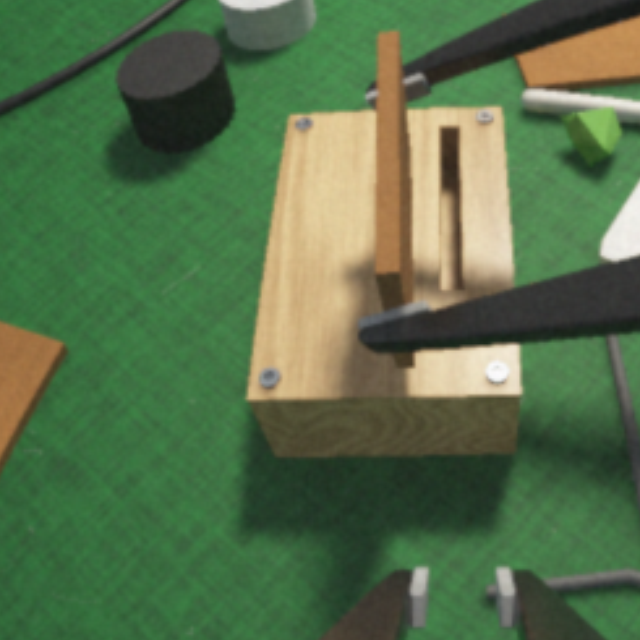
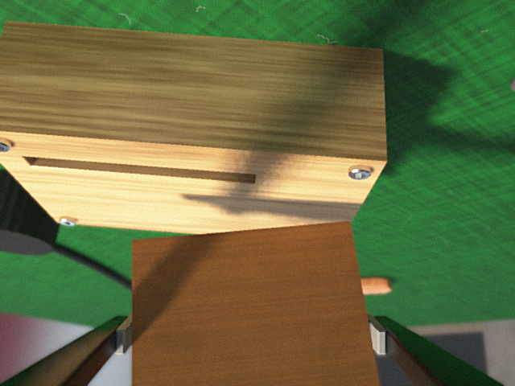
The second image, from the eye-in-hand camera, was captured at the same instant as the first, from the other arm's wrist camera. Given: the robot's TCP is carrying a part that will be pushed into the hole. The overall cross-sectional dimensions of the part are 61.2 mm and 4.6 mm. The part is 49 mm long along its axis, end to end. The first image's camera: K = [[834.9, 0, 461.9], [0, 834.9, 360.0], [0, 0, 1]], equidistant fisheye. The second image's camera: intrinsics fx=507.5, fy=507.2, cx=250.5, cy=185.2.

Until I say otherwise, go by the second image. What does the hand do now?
Tilt the part's tail end 10° left, pivoting on its leading end. Shift the part 30.1 mm left and 7.7 mm closer to the camera. Then slide it straight in.
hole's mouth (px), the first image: [450, 200]
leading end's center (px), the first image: [404, 255]
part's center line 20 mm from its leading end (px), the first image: [398, 214]
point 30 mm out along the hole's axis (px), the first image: [447, 122]
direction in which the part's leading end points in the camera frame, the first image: [0.01, 0.37, 0.93]
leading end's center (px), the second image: [242, 232]
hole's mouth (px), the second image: [140, 170]
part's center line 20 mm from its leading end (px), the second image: [248, 303]
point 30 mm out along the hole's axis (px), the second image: [120, 278]
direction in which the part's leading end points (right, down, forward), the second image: [-0.09, -0.91, 0.41]
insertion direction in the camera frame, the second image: [0.08, -0.91, 0.41]
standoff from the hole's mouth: 11.5 mm
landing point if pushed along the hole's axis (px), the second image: [245, 195]
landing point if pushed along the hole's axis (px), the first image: [407, 282]
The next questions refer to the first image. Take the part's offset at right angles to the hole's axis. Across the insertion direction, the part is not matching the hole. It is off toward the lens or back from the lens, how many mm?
Toward the lens, 28.0 mm.
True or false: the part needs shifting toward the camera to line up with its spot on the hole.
False
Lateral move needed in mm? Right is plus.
13.3 mm
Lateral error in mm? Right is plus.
-13.3 mm
